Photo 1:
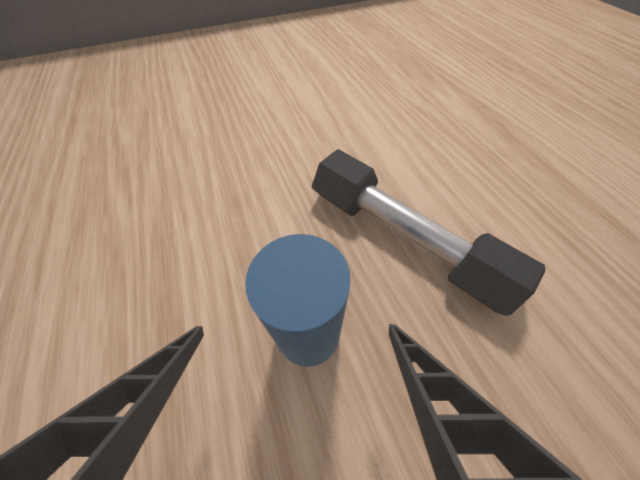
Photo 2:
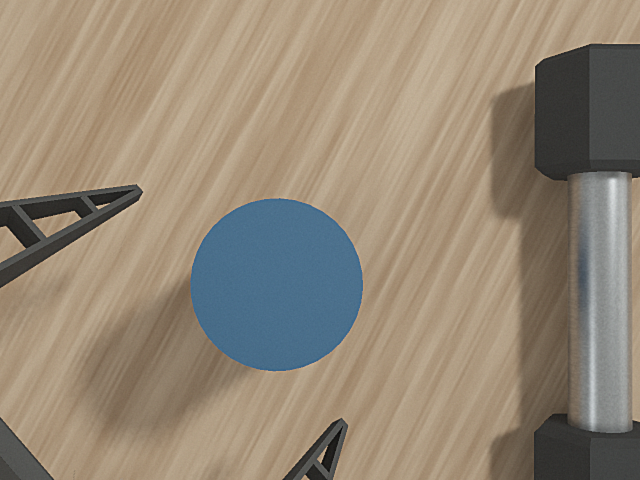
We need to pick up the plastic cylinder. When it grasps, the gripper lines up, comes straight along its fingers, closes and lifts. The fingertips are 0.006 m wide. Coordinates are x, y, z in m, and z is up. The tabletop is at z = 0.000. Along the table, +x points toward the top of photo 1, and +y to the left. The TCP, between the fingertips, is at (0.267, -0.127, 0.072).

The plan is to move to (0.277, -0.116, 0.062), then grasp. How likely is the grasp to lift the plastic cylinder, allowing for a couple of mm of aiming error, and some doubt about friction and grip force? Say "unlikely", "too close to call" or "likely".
too close to call

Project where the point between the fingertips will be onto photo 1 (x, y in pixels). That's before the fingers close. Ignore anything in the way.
(279, 316)
